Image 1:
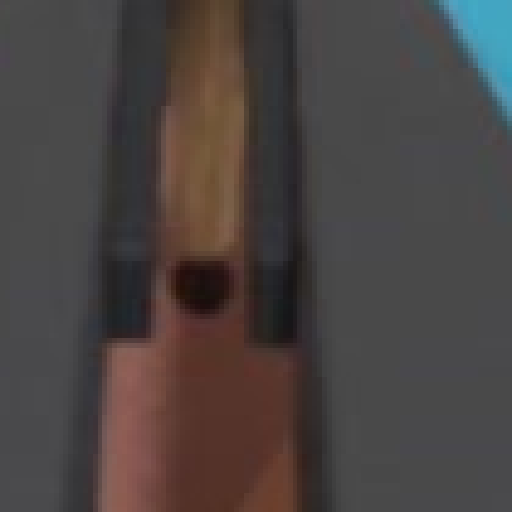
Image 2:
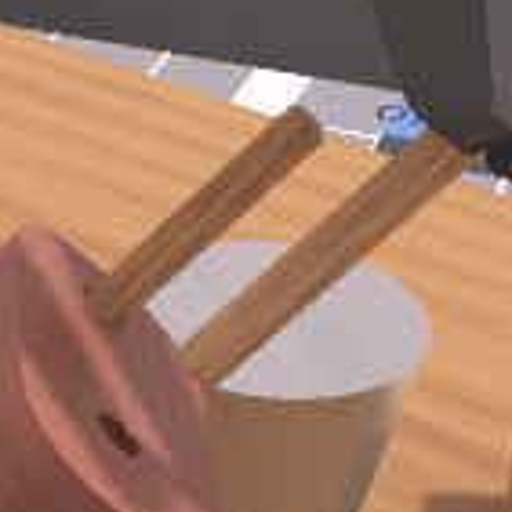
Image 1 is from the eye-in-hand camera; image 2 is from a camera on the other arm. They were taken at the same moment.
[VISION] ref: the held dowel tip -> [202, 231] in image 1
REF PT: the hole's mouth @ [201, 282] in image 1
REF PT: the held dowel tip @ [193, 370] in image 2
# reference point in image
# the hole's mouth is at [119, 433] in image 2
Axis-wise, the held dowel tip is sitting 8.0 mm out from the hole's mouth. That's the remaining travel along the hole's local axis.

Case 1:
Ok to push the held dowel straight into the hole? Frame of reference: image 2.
Yes. It's lined up and straight, so push it straight in.
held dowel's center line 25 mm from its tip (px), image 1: [206, 48]
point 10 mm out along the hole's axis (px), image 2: [211, 352]
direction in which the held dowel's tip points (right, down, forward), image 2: [-0.69, 0.65, 0.30]
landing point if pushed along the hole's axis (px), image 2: [120, 434]
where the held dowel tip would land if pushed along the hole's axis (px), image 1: [201, 280]
